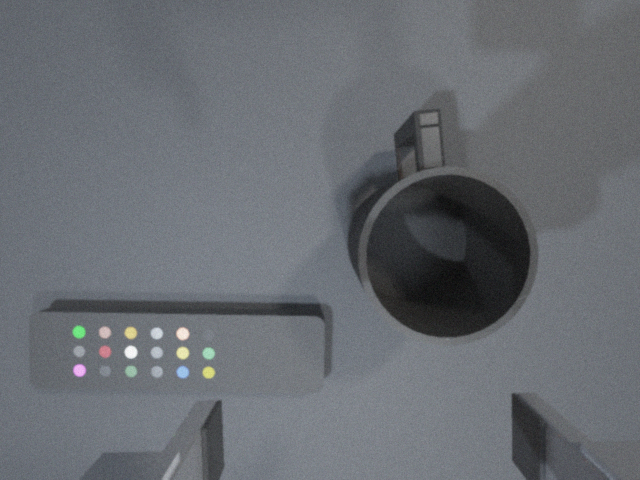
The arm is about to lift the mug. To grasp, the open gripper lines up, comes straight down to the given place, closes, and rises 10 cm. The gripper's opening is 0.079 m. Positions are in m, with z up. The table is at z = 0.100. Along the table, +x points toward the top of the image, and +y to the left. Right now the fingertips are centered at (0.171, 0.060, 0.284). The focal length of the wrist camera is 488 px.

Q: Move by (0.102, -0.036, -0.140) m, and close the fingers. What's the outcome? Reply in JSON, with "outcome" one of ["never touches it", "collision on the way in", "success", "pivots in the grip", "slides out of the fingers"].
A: {"outcome": "success"}

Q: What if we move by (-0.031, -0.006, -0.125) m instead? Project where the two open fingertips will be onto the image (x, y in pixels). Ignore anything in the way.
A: (283, 383) and (431, 379)

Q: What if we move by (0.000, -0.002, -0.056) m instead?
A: (256, 368) and (460, 363)
